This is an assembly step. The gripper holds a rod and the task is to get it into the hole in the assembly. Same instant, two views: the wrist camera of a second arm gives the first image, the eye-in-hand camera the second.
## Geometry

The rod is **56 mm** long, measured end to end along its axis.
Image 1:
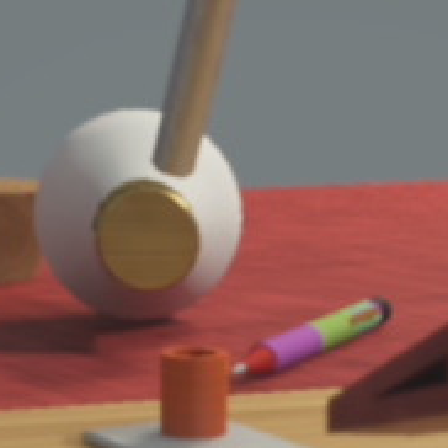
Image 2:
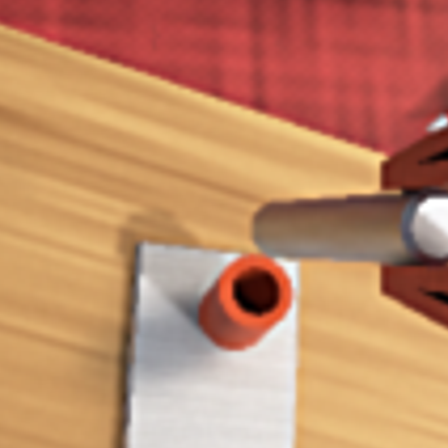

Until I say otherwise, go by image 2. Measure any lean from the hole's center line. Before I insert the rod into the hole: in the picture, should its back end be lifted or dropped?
Lifted
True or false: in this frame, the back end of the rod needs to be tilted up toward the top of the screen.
True
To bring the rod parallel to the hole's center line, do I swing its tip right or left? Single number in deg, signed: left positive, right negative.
-3
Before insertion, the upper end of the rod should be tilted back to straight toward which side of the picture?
Left
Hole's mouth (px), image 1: (194, 352)
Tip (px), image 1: (171, 171)
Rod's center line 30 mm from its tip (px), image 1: (210, 5)
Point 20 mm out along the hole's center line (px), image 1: (195, 245)
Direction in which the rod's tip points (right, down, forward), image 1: [-0.25, 0.84, 0.48]
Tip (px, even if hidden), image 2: (275, 229)
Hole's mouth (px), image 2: (256, 291)
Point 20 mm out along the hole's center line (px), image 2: (290, 254)
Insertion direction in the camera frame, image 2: [-0.32, 0.32, 0.89]
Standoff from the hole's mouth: 33.5 mm
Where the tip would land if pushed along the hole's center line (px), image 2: (219, 295)
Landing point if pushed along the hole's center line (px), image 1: (170, 356)
